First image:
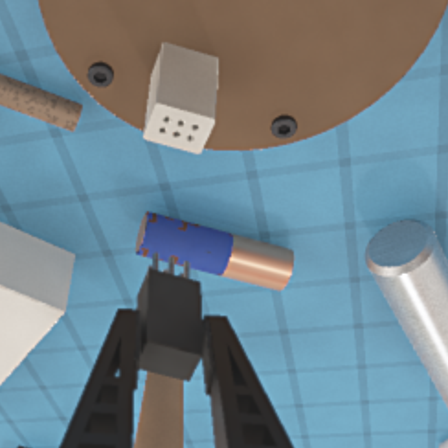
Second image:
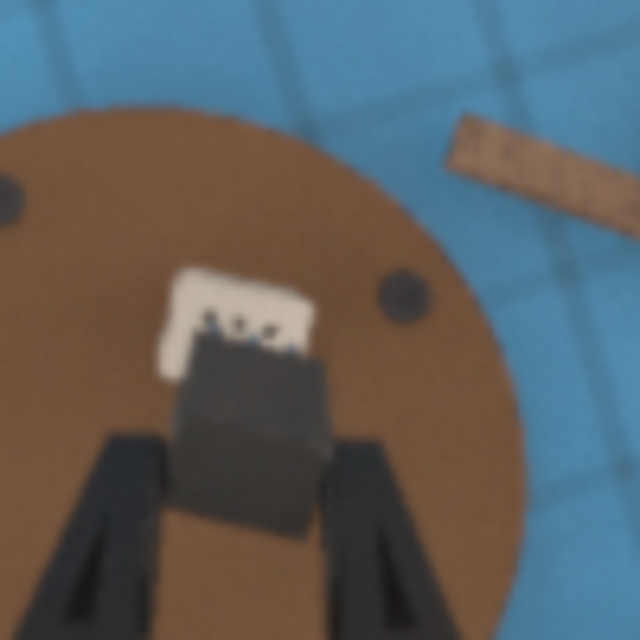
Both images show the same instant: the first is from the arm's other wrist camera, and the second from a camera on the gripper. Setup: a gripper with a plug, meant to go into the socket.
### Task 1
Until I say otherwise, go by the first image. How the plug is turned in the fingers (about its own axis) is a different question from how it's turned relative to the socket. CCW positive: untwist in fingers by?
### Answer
+13°
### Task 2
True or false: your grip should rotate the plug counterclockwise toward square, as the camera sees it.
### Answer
True
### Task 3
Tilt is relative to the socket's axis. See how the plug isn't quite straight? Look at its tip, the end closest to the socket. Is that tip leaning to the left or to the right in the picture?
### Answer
Left
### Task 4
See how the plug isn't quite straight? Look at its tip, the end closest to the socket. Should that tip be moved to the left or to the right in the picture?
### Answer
Right
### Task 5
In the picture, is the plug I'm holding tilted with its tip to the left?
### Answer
Yes
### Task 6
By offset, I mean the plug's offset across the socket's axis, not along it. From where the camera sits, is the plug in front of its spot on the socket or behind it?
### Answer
behind
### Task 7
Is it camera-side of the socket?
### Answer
No.
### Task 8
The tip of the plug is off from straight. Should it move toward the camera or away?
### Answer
toward
